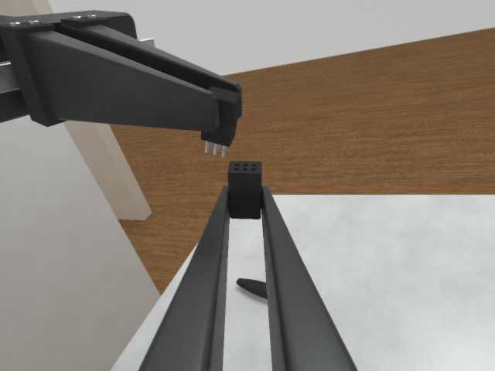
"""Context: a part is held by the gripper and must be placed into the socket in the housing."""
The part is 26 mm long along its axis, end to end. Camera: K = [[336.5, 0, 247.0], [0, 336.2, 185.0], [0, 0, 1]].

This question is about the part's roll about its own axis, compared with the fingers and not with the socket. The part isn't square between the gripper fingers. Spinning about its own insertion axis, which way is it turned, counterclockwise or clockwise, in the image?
counterclockwise

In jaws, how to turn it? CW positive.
+24°

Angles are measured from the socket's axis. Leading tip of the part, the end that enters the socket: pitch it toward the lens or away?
Toward the lens

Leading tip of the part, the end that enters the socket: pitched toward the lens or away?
Away

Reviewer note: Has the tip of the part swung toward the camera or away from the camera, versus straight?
The tip has swung 12° away from the camera.

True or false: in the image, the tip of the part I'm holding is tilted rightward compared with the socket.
False

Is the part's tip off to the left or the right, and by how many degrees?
The left, 9°

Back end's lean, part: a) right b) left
a

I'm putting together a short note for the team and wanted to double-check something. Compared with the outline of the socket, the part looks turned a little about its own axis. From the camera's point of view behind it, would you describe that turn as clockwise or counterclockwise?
Clockwise

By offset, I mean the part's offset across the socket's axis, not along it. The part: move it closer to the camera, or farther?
Closer

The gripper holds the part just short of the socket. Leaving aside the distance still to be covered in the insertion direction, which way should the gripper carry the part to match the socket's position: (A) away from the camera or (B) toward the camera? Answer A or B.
B

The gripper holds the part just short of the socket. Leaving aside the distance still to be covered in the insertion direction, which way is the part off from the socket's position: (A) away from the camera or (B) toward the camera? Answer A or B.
A

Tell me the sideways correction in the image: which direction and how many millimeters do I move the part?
Right, 11.5 mm
